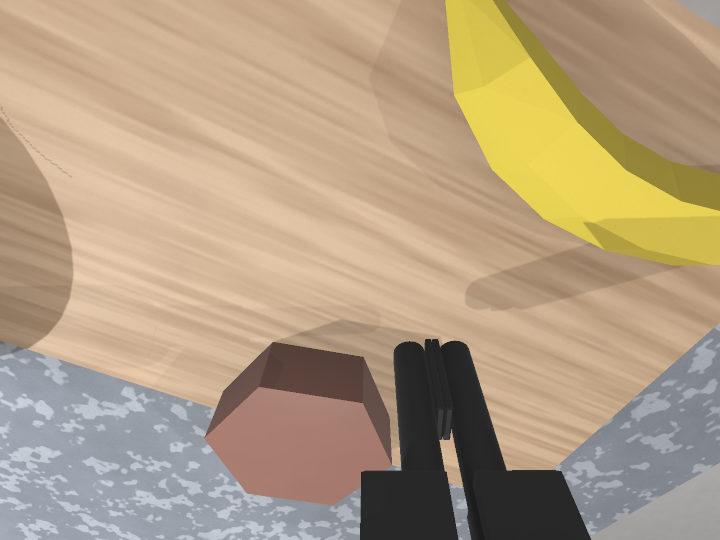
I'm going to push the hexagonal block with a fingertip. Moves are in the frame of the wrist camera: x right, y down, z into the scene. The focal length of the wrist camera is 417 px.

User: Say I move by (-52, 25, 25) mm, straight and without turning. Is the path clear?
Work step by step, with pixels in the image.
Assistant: Path of the gripper's tip: (430, 353) to (303, 399)
Height above the table: 23 mm to 15 mm
After 26 mm, a finger hits the hexagonal block at (347, 401).
Answer: No.

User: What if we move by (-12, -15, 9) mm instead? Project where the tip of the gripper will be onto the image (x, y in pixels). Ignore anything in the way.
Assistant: (397, 313)
